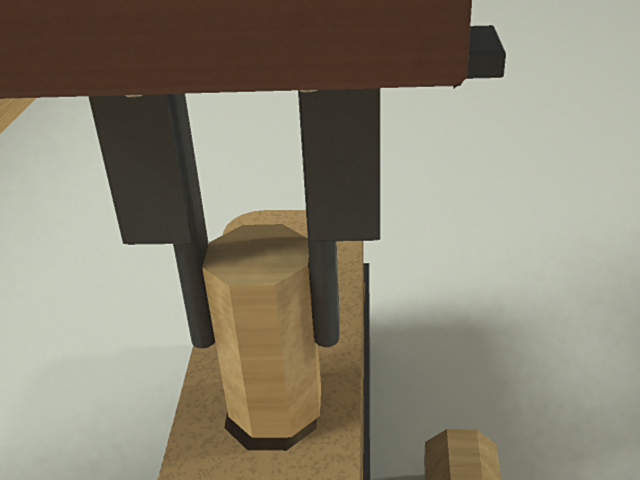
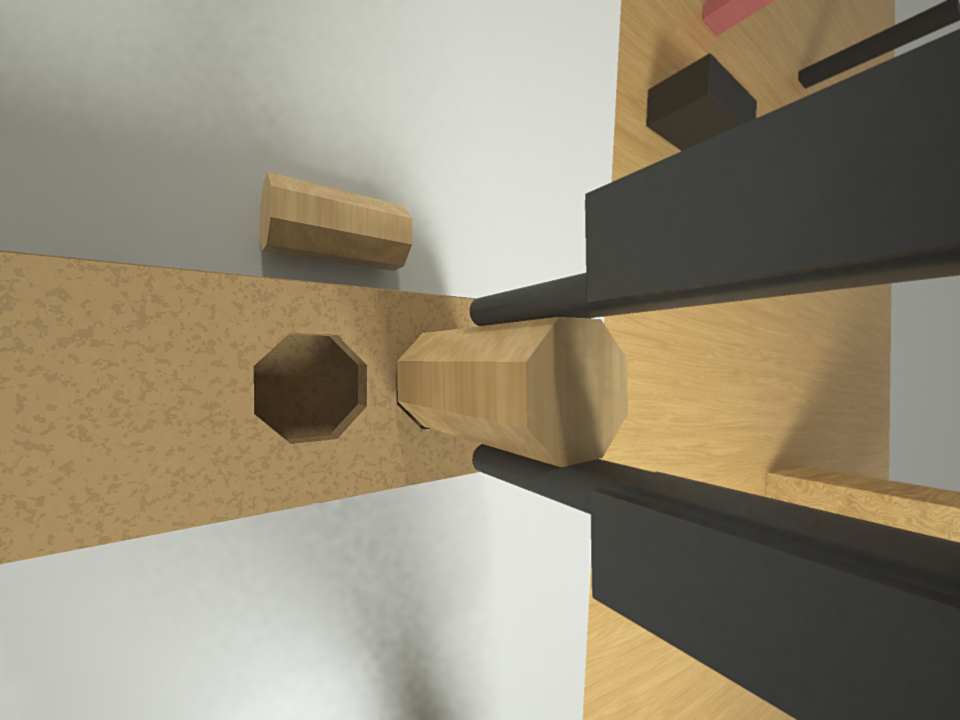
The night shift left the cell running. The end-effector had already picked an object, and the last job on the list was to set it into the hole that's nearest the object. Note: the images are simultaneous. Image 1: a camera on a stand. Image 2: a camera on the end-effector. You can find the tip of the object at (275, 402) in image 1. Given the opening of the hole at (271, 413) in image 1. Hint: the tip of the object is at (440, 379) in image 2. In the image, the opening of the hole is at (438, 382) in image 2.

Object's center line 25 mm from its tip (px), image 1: (267, 339)
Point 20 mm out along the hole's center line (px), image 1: (266, 365)
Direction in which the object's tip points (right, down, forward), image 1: [0.05, 0.82, 0.57]
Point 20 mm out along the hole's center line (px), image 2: (476, 385)
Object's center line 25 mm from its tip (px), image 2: (489, 382)
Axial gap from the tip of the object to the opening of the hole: 3 mm
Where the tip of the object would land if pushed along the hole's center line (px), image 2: (434, 378)
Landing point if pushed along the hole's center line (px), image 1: (276, 410)
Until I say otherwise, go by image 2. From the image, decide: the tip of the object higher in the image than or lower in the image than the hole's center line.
Higher
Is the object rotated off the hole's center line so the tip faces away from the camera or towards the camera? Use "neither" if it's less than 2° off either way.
neither
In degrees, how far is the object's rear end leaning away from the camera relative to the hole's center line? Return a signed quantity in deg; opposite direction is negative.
-1
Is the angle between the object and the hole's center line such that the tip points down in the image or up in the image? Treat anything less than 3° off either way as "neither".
neither
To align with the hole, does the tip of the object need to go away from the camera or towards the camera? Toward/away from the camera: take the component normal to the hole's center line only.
Away
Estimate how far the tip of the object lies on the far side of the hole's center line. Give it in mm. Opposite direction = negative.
-1
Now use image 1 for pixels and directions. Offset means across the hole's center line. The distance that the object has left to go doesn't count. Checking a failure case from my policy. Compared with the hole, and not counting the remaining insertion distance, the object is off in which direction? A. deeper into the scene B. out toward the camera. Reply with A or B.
A
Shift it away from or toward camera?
Toward
